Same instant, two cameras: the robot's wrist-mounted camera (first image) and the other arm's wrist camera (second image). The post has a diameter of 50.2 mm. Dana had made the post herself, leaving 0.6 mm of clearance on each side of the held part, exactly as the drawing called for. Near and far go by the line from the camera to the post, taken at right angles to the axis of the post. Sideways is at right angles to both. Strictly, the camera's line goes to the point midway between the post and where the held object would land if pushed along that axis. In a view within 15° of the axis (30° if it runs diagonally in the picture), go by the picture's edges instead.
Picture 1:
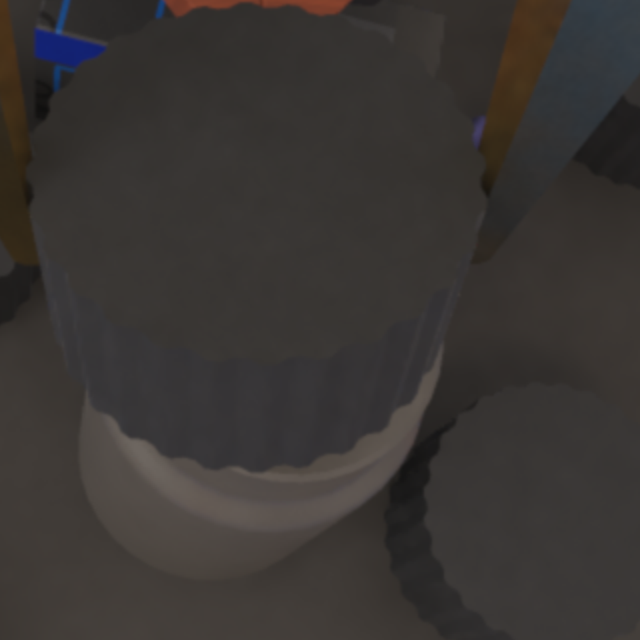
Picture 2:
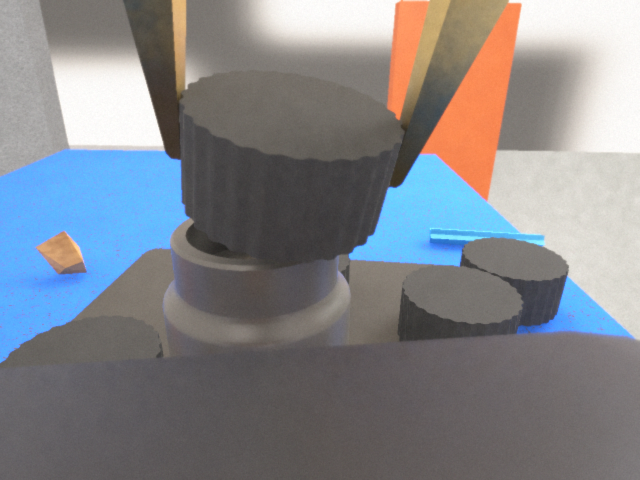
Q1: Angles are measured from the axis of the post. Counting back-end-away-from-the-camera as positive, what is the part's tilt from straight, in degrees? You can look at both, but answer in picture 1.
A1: 8 degrees

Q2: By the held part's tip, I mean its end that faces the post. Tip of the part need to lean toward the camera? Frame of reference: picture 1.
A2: No

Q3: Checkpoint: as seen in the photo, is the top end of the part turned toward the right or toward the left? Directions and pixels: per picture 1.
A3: left

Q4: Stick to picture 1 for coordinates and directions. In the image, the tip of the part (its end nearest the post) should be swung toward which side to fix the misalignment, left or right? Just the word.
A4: left

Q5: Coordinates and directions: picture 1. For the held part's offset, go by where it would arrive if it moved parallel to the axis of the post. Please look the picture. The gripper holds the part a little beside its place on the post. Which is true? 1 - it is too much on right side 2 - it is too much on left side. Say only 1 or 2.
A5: 2

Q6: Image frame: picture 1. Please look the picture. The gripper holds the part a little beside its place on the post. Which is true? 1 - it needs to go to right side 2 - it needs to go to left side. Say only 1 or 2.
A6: 1

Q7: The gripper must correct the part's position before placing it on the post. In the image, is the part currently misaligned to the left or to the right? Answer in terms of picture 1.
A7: To the left
